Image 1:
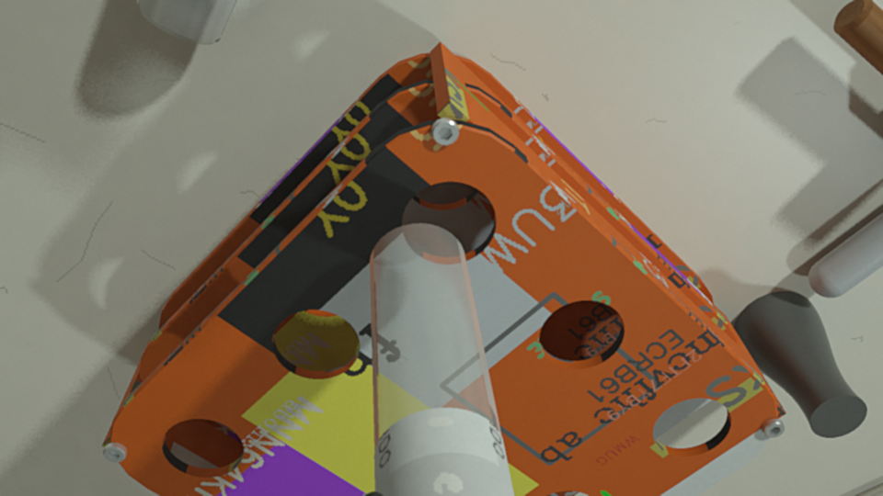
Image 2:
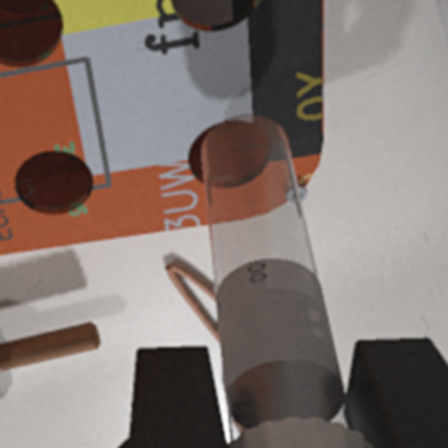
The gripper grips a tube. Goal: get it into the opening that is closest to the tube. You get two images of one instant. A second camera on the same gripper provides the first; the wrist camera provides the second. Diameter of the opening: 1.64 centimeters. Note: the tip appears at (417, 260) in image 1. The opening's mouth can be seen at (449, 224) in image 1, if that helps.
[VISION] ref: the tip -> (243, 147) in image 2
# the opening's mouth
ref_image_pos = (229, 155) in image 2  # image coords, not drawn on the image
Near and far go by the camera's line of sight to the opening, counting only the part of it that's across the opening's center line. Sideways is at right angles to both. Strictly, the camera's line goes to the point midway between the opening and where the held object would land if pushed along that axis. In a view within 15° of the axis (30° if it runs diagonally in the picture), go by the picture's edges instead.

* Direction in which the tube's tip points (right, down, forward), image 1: [-0.09, -0.55, 0.83]
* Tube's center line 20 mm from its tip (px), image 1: (426, 338)
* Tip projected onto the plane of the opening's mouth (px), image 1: (416, 239)
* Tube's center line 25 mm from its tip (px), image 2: (257, 230)
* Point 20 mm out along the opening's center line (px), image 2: (245, 216)
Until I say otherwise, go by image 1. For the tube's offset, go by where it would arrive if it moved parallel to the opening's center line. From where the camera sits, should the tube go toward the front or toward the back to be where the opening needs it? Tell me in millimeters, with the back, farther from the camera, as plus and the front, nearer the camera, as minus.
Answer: -2.5 mm
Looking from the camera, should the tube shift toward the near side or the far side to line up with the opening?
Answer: Near side
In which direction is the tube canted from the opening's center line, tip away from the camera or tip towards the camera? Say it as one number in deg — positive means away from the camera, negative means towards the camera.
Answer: -3
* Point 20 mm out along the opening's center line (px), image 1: (457, 288)
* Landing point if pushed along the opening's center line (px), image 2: (238, 128)
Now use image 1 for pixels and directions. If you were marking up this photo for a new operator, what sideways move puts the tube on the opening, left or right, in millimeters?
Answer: Right, 5.9 mm
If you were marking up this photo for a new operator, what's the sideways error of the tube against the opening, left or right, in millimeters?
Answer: Left, 5.9 mm
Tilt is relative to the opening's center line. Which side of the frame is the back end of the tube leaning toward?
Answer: Right
